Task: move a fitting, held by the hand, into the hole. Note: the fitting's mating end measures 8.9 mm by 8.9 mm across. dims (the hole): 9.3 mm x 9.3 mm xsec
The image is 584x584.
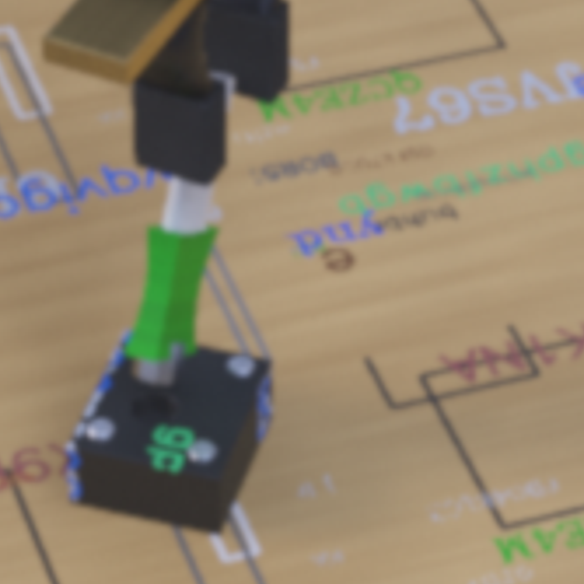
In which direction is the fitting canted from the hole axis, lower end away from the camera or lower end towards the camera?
towards
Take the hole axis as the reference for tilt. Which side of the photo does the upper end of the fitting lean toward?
The right.
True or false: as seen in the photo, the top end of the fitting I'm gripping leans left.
False
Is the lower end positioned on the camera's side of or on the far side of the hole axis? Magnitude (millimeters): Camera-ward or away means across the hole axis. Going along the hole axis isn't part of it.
3.4 mm to the far side
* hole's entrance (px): [154, 408]
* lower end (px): [155, 378]
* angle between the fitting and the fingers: 33°
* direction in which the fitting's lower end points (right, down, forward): [-0.21, 0.94, 0.27]
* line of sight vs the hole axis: 47°
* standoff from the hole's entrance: 5.1 mm
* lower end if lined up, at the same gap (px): [153, 389]
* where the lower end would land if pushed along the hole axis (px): [155, 396]
